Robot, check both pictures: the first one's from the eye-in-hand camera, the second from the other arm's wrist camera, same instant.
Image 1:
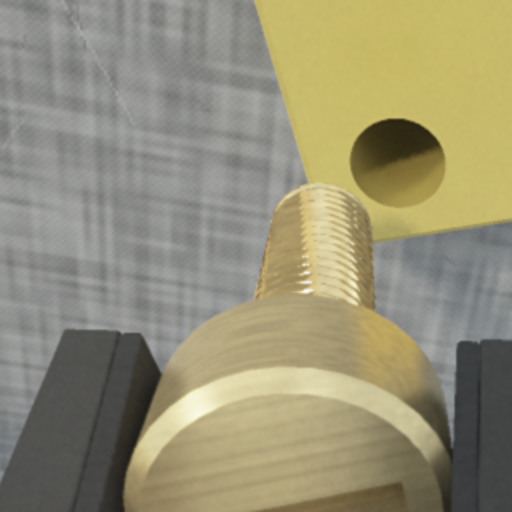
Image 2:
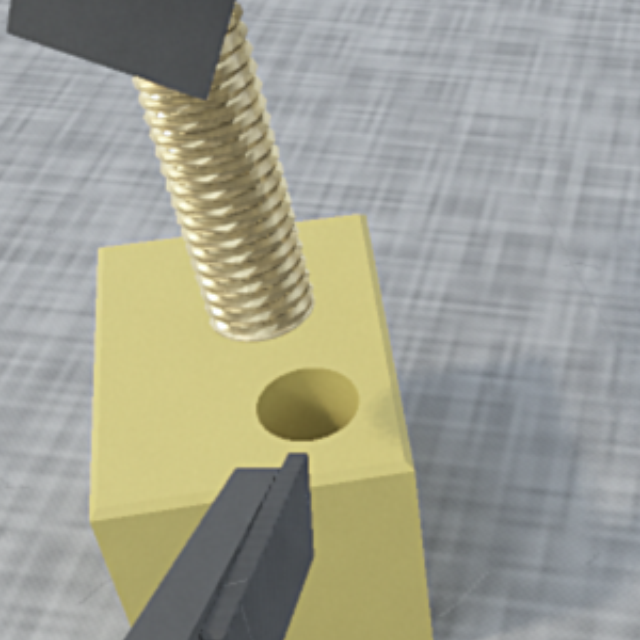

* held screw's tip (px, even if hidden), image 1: (322, 229)
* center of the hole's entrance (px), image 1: (397, 164)
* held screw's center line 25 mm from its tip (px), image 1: (315, 300)
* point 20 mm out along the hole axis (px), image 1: (388, 213)
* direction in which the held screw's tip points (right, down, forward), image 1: [-0.09, -0.47, 0.88]
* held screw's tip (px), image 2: (263, 312)
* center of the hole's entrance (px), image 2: (307, 403)
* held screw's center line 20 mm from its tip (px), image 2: (230, 195)
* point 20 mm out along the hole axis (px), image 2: (291, 316)
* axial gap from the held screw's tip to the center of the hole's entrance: 29 mm
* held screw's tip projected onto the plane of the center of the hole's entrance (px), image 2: (291, 445)
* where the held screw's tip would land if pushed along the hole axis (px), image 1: (345, 154)

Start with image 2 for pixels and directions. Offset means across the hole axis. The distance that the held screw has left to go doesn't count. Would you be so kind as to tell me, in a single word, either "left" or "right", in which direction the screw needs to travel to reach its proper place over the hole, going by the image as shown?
right

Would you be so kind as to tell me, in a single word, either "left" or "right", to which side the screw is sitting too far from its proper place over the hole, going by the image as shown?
left

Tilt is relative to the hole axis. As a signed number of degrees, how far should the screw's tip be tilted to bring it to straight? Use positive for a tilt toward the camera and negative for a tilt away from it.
-7°

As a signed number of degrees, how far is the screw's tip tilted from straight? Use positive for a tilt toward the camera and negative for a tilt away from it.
+7°

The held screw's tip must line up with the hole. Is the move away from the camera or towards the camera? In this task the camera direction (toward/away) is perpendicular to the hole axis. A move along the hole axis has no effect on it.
away

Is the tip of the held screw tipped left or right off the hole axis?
right

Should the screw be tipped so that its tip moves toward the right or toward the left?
Its tip should move toward the left.
